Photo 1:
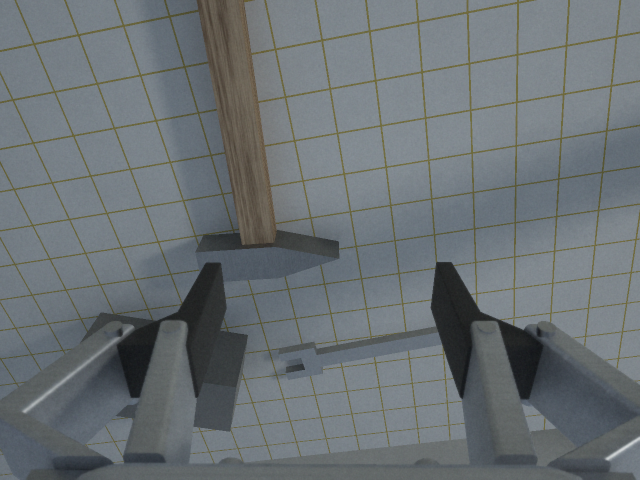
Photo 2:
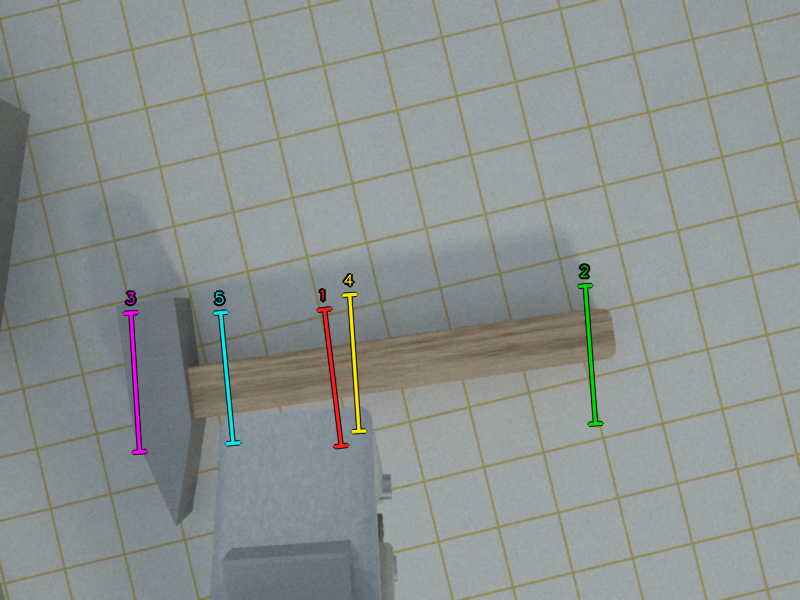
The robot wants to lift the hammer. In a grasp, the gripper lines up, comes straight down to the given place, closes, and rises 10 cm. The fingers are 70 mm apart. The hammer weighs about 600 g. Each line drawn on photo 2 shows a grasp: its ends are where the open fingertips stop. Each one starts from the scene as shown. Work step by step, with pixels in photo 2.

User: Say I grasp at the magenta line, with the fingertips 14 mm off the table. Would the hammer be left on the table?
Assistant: Open fingertips: [130, 312] and [139, 452]
Way in: a finger hits the hammer at [139, 311].
Answer: Yes

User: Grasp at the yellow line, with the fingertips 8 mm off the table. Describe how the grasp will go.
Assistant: Open fingertips: [349, 294] and [359, 431]
Way in: clear.
The fingers overlap it by 13 mm from their tips.
Width at the pads: 26 mm
Once gripped, the pads press on it about 5° from head-on.
Weight: about 600 g
Center of mass: [193, 385], 81 mm horizontally from the middle of where it's gripped
That's more twist than the pads can resist.
Answer: It swings in the fingers, since they grip too far from its center of mass.
